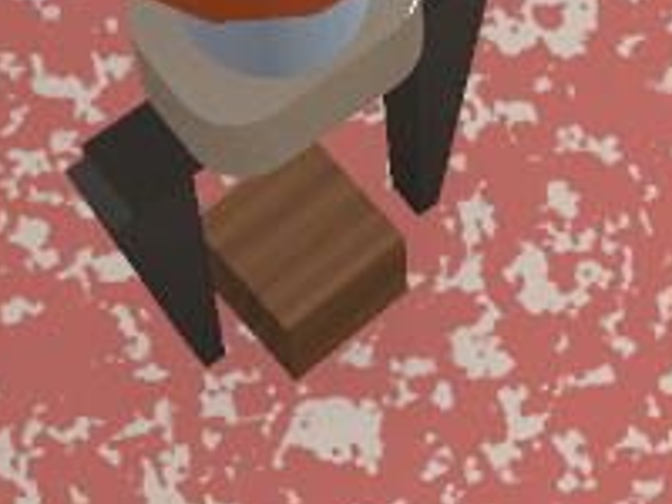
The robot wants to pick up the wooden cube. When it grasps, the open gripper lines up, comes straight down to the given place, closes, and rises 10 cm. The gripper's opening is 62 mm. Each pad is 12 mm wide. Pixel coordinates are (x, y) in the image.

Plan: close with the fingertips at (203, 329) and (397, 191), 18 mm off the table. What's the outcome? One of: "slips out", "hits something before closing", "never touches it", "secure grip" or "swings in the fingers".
secure grip
